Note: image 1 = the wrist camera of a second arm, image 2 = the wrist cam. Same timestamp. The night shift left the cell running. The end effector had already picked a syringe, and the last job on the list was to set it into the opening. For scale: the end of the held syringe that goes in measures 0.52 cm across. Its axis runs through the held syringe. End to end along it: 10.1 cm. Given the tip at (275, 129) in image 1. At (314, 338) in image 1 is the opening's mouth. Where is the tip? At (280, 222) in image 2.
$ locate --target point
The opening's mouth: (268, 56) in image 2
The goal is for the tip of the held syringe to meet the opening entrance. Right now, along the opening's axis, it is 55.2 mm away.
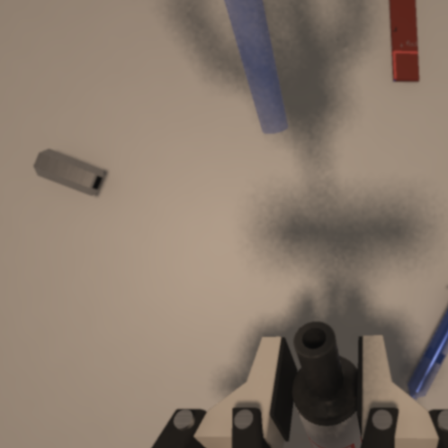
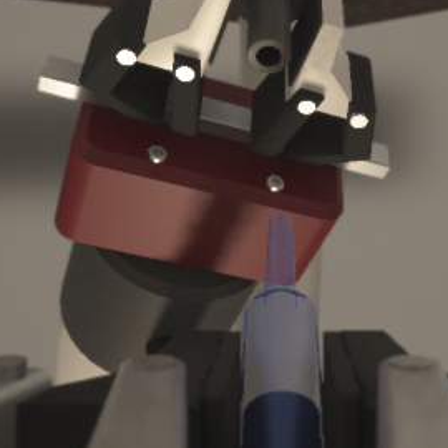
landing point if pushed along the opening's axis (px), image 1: (320, 321)
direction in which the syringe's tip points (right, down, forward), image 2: [-0.01, -0.53, 0.85]
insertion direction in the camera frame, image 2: [0.00, -0.71, 0.71]
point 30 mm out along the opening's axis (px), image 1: (292, 257)
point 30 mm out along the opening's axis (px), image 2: (266, 143)

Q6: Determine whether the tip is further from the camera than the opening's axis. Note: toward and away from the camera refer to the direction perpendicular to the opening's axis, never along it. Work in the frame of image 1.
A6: yes

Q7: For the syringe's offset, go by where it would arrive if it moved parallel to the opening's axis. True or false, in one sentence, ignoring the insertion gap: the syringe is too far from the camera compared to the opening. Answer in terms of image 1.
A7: True, it is too far from the camera.

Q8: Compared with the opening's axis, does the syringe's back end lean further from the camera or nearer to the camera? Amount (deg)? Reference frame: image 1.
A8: 13° further

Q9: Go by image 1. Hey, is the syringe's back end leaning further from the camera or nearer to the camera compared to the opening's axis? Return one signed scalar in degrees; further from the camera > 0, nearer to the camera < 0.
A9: 13

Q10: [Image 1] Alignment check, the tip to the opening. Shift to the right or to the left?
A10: left
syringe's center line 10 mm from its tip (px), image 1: (258, 62)
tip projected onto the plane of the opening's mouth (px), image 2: (280, 42)
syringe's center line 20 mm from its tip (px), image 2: (280, 296)

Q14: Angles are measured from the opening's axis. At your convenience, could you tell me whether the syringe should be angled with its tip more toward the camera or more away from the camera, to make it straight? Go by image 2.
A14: Toward

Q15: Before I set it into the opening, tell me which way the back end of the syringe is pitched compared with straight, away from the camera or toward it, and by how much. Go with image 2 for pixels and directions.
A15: Toward the camera by 13°
